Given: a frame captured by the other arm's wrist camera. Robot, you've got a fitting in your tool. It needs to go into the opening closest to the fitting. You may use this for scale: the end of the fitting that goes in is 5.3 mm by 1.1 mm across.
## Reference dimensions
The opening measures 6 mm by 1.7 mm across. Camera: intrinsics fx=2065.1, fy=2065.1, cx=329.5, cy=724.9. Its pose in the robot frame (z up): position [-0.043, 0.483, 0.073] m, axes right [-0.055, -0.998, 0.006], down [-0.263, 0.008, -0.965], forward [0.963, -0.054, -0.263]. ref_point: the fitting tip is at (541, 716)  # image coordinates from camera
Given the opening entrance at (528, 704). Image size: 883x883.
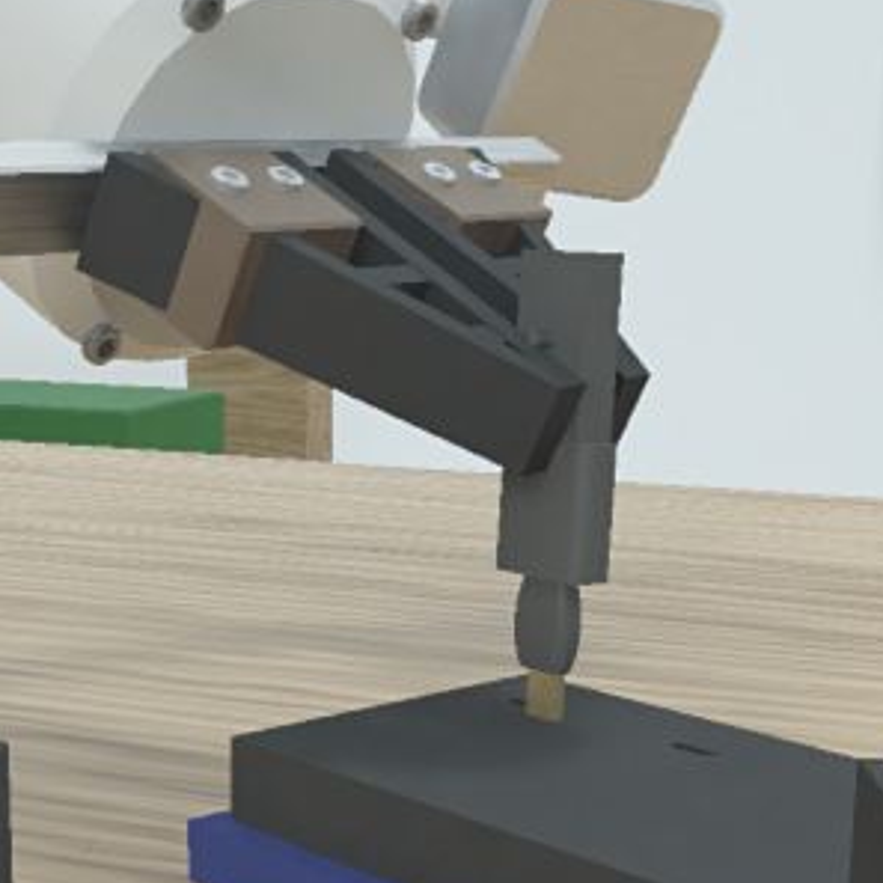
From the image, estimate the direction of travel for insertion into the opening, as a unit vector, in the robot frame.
[0.00, 0.00, -1.00]
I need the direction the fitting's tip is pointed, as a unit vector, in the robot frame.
[-0.03, 0.04, -1.00]
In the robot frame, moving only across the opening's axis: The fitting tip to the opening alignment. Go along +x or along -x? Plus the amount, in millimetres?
+x, 5.7 mm
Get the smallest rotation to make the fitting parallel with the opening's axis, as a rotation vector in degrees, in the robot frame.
[-2, -2, 0]
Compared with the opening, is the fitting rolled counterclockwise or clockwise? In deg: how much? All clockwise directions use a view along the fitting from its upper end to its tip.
Can't tell exactly from this view: probably between 7° clockwise and 21° counterclockwise. I'd look again from closer, or from another side.
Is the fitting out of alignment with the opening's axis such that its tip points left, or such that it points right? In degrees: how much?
Left, 2°
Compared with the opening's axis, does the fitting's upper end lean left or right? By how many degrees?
Right, 2°
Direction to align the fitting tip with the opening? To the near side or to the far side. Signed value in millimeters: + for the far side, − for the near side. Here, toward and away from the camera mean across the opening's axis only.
5.5
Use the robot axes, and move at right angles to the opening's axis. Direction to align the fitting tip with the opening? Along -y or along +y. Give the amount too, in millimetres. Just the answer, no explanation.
+y, 0.5 mm
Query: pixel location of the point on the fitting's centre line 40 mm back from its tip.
(567, 335)
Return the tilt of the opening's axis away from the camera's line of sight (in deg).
75°
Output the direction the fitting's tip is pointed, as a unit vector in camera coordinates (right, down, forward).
[-0.04, 0.97, 0.23]
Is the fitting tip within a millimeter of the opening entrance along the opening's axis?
Yes
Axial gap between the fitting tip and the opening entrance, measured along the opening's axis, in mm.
0.1 mm
